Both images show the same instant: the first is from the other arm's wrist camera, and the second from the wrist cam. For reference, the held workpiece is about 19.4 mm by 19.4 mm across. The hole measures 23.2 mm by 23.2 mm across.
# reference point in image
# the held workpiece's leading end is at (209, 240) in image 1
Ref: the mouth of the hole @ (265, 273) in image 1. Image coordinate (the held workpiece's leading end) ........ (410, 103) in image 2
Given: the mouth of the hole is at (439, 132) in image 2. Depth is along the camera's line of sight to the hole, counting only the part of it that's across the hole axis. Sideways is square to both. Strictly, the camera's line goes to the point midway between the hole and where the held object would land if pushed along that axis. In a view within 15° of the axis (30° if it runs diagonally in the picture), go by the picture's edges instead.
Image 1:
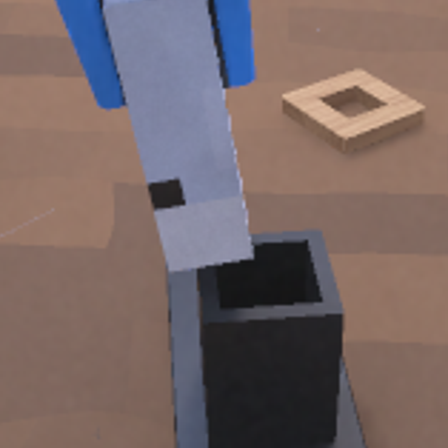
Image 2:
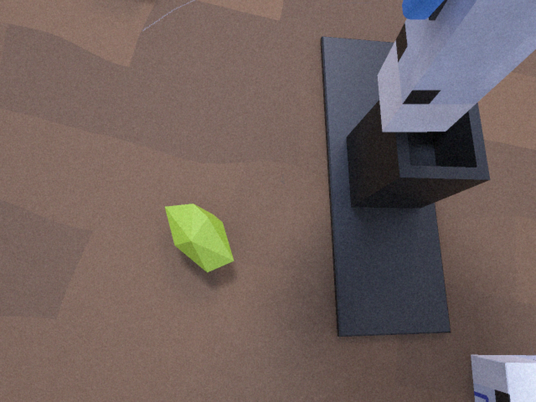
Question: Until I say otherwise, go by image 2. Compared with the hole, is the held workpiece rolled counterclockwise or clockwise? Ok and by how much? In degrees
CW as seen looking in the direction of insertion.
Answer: 1 deg clockwise
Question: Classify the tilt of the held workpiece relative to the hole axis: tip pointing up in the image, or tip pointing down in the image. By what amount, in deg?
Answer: 5 deg down
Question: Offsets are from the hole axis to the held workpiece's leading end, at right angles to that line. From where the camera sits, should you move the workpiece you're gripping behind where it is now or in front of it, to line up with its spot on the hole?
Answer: Behind
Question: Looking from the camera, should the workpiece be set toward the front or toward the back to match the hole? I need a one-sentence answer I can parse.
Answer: It should be set toward the back.
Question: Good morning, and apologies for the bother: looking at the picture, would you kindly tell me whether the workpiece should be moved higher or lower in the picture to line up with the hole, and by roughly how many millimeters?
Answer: Lower, by 13 mm
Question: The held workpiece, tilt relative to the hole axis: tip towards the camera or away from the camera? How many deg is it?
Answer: 6 deg away
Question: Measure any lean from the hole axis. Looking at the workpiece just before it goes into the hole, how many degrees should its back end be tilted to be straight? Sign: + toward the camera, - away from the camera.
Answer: -6°
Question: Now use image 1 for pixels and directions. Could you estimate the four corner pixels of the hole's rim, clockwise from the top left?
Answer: (212, 246), (307, 240), (323, 302), (220, 309)
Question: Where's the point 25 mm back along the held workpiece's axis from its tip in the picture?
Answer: (189, 151)
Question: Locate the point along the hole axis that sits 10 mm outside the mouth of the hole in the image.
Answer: (265, 239)
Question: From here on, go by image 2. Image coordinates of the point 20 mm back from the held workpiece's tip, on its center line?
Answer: (438, 66)
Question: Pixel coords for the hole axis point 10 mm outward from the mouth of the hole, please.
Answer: (459, 119)
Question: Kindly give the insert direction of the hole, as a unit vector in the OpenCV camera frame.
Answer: [-0.15, 0.23, 0.96]
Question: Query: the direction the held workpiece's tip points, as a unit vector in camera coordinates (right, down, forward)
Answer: [-0.01, 0.24, 0.97]
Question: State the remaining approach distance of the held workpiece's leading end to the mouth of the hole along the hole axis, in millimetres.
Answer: 5 mm
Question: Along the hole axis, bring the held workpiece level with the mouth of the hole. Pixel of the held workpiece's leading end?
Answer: (402, 111)
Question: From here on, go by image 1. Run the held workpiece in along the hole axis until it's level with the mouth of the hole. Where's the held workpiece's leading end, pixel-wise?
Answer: (209, 258)
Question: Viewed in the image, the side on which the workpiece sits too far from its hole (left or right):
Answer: Left
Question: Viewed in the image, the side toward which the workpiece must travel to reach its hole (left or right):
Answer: Right
